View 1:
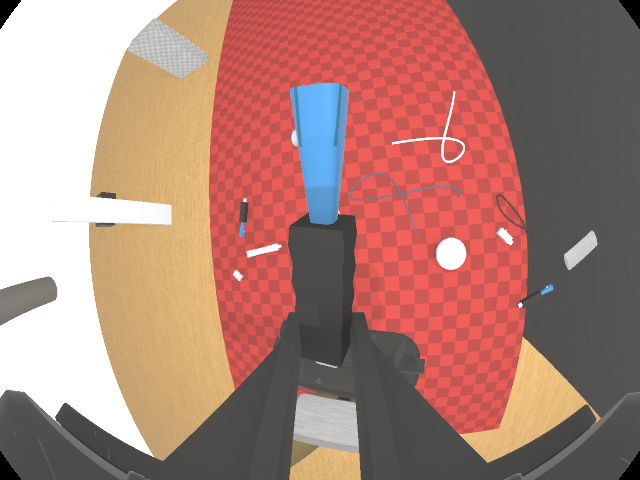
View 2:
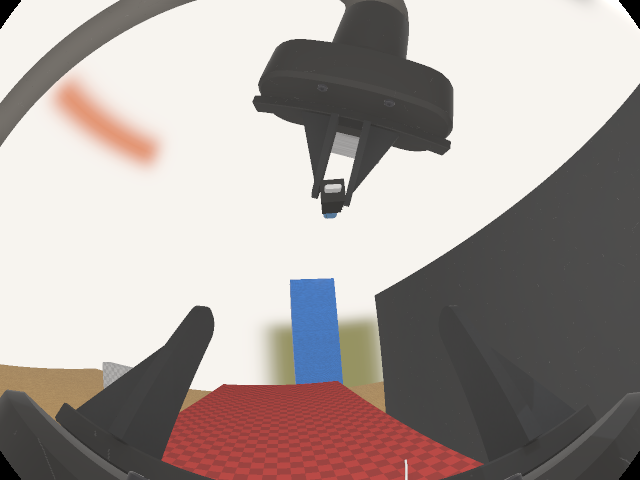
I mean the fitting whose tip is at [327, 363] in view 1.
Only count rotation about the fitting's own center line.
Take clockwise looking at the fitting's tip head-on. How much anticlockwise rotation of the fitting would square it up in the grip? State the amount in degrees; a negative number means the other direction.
-19
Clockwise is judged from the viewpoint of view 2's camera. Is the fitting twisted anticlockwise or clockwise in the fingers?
anticlockwise
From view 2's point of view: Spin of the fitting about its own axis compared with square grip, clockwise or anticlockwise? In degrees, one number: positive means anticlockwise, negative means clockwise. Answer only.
+19
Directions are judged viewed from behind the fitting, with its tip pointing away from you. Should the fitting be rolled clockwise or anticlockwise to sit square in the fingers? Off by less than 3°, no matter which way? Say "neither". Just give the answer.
anticlockwise
